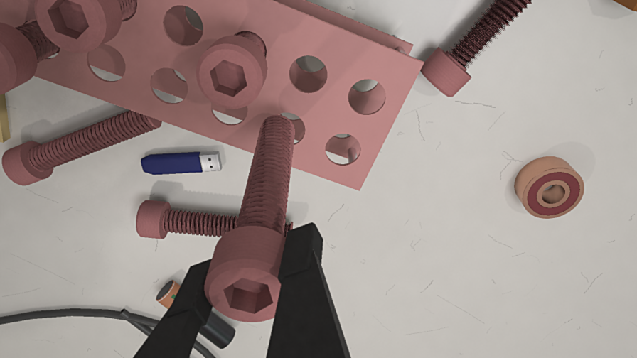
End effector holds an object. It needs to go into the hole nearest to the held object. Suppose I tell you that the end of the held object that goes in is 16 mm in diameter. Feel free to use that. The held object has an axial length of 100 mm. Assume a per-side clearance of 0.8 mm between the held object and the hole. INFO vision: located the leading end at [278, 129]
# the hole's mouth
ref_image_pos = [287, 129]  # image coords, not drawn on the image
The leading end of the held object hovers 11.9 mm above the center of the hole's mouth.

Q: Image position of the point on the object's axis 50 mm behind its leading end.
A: [266, 192]
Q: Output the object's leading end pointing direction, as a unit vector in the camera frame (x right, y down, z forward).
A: [0.00, -0.54, 0.84]
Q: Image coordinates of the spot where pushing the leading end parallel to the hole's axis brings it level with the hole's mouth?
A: [280, 119]
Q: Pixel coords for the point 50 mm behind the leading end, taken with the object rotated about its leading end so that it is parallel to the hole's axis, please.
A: [263, 184]
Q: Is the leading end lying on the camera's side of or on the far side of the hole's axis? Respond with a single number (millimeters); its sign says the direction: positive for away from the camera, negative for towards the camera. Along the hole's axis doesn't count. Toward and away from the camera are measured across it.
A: -4.0
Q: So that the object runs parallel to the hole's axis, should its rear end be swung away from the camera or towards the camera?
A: towards
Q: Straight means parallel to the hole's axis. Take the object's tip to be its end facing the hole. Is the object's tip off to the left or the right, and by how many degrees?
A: The left, 2°
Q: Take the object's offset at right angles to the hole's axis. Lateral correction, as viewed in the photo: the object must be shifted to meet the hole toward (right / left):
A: Right
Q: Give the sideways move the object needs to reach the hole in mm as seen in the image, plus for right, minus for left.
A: +4.1 mm
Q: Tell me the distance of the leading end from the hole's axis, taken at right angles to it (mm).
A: 5.8 mm
